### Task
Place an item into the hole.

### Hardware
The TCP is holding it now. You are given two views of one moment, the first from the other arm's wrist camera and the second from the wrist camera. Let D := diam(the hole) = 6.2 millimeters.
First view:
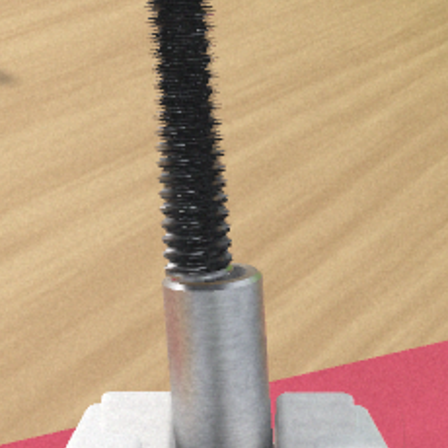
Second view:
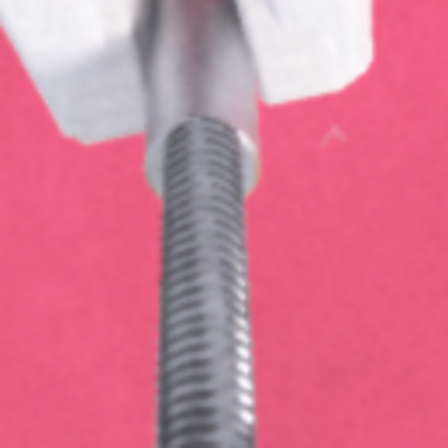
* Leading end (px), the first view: (199,273)
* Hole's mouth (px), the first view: (211,273)
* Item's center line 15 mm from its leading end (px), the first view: (186,95)
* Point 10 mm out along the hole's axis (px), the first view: (203,160)
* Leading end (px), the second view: (202,144)
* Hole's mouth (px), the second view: (202,171)
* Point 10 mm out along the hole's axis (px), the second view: (203,259)
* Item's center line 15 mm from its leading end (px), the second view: (204,281)
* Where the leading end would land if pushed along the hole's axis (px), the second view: (202,138)
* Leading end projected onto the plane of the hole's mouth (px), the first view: (199,282)
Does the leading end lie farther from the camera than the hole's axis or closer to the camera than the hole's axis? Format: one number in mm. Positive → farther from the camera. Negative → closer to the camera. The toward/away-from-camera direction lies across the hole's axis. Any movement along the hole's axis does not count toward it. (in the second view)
-3
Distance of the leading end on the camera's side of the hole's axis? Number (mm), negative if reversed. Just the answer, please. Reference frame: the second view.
3
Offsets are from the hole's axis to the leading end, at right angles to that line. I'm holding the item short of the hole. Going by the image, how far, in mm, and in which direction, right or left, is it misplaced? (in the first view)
1 mm, left
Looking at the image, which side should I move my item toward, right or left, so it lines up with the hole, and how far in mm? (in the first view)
Right, 1 mm
